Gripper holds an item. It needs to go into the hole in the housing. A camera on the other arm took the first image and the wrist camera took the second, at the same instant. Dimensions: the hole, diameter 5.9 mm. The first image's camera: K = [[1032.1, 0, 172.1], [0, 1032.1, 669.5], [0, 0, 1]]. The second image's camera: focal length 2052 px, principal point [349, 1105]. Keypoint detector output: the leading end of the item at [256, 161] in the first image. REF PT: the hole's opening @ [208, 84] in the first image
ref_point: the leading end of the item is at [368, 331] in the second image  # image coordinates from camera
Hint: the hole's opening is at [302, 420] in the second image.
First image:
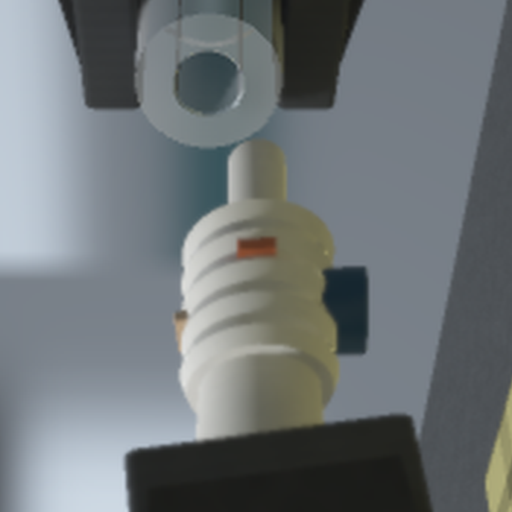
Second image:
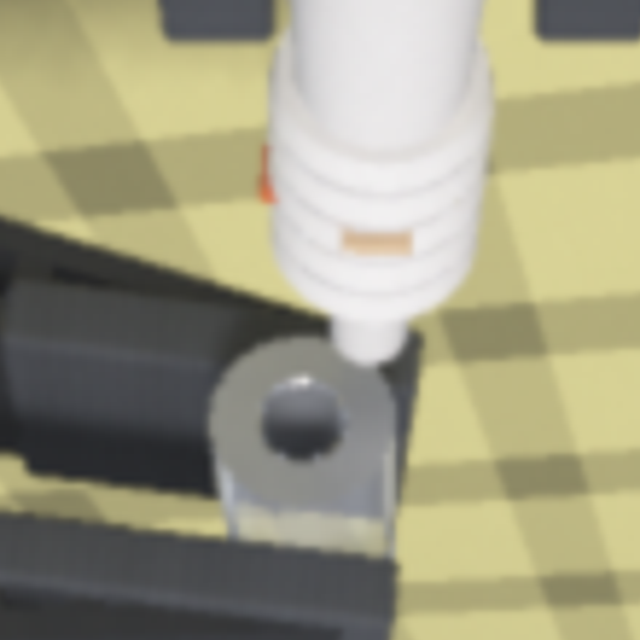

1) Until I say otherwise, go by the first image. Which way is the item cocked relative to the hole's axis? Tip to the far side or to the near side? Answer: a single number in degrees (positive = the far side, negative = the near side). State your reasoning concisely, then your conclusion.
If it were straight, the item would be seen about 41° from end-on
It's seen about 43° from end-on
Its rear end leans 43 - 41 = 2° to the far side, so its tip points to the near side
Answer: -2
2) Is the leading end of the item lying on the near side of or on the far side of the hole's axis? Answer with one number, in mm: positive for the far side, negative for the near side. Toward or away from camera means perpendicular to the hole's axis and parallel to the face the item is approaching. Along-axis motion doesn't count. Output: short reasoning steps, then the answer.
The first image: tip at [256, 161], hole at [208, 84]
The second image: tip at [368, 331], hole at [302, 420]
Let g be the gap along the axis, d the offset away from the first image's camera, and s the offset to the right in the first image
s ≈ 4.4 mm
In the first image it looks 5.9 mm out along the axis: 0.61 g + 0.79 d - 0.03 s = 5.9
In the second image it looks 4.9 mm across the axis (right is positive): 0.99 d + 0.15 s = 4.9
Solving: g = 4.3 mm, d = 4.3 mm
Answer: 4.3
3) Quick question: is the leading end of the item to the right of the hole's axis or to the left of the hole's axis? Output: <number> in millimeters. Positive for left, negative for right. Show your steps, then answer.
Tip at [256, 161], hole at [208, 84]
Gap along the axis ≈ 4.3 mm
Pushed straight in, it lands at [256, 126]
Its miss has a component of 49.1 px right
Scale that way ≈ 11.25 px/mm
Offset = 49.1 / 11.25 = 4.4 mm
Answer: -4.4
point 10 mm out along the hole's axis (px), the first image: [206, 169]
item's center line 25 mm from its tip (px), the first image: [259, 398]
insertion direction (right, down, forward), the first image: [0.03, -0.92, 0.39]
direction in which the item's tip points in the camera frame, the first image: [0.02, -0.94, 0.35]
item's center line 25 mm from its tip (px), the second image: [382, 63]
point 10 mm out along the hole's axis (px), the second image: [296, 336]
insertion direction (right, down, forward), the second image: [0.02, 0.22, 0.98]
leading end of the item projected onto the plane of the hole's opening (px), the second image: [368, 367]
